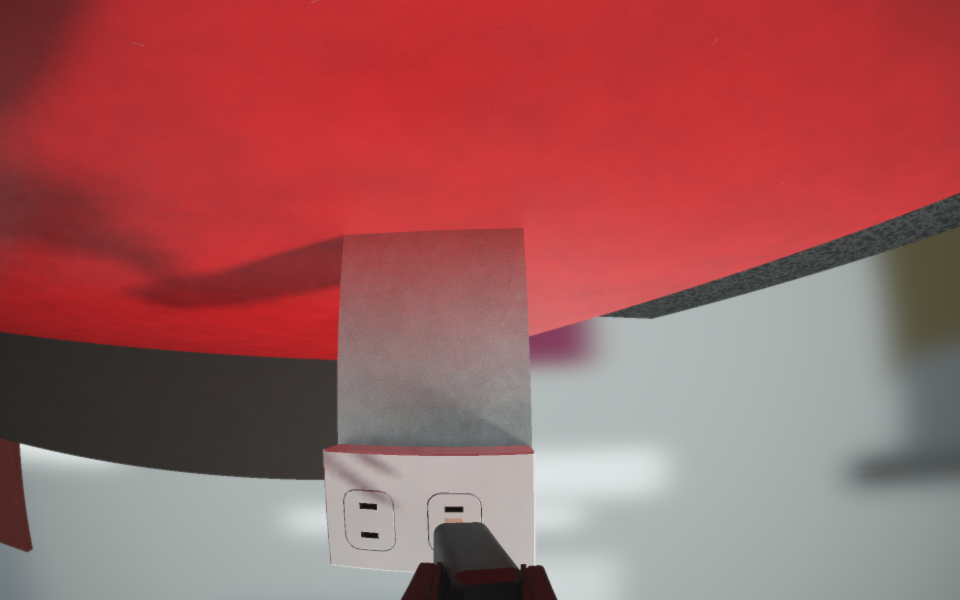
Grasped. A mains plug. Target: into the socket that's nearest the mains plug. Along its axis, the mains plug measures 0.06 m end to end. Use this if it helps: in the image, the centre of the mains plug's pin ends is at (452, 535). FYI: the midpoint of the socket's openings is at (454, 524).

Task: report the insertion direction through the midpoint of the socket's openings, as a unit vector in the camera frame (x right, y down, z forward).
[0.02, 0.21, 0.98]
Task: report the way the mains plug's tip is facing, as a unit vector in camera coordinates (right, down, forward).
[-0.21, 0.21, 0.96]
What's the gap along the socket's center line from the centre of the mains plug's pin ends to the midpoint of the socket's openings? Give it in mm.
11.2 mm
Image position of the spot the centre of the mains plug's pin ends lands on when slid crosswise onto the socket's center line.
(452, 533)
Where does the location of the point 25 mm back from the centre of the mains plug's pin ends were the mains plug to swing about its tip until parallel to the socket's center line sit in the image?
(445, 561)
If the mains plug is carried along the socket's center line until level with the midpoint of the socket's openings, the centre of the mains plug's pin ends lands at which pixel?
(454, 526)
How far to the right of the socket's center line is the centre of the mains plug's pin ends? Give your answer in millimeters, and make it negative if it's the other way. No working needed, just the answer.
0.2
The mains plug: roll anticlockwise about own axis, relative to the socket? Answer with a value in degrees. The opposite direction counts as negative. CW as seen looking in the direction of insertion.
-2
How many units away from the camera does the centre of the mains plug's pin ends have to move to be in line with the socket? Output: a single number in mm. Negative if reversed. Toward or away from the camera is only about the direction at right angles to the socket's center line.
-0.8
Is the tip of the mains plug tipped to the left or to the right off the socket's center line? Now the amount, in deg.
13° left
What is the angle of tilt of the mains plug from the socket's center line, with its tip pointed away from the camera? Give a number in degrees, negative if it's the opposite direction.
3
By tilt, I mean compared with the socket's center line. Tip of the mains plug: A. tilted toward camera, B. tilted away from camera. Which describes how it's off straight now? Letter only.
B
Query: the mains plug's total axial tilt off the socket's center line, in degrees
13
